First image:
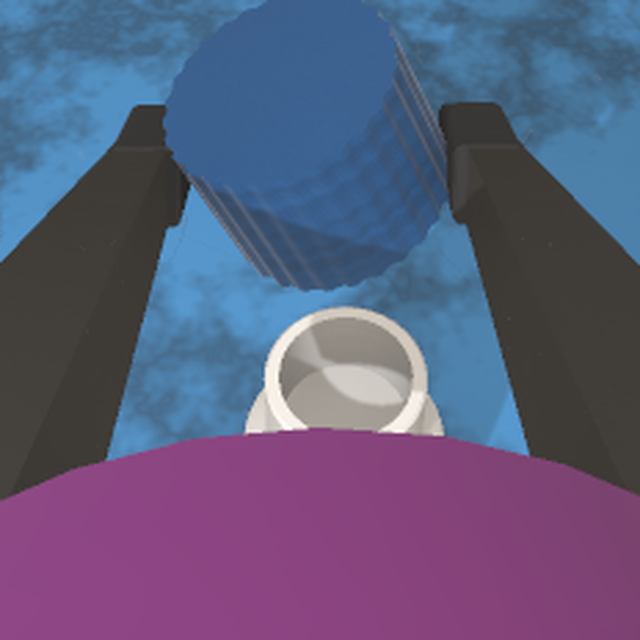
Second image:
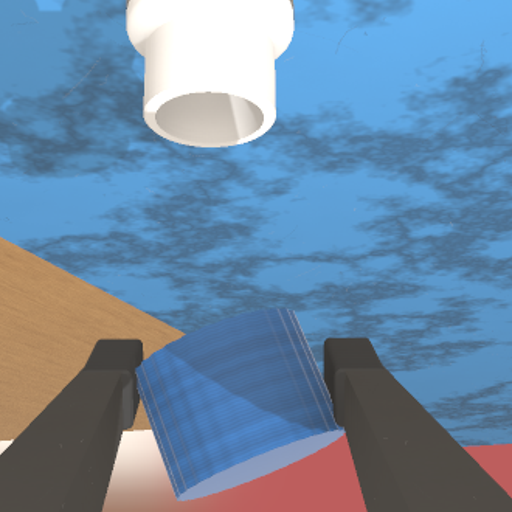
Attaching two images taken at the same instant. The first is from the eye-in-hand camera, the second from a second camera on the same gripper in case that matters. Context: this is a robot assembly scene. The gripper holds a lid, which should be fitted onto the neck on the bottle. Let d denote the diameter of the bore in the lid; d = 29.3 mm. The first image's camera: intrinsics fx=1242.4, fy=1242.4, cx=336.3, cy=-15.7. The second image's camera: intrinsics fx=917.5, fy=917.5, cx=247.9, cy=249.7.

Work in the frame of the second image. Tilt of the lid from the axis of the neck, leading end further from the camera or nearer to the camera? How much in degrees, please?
1° further
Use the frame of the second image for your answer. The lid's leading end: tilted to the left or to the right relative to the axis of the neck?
Left
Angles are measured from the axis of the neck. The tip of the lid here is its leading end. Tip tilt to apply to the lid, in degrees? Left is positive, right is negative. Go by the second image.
-21°
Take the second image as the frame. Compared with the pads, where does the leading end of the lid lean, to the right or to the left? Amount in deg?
21° left
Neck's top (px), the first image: (346, 375)
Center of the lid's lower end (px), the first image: (341, 189)
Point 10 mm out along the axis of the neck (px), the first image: (346, 342)
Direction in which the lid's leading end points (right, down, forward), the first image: [0.35, 0.69, 0.64]
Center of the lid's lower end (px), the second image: (215, 347)
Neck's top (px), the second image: (209, 119)
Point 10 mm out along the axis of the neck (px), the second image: (209, 162)
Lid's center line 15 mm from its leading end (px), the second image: (244, 420)
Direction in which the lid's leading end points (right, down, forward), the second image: [-0.36, -0.87, 0.33]
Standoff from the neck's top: 48.5 mm
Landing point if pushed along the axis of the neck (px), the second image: (216, 119)
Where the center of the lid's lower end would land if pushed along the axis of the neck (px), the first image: (337, 374)
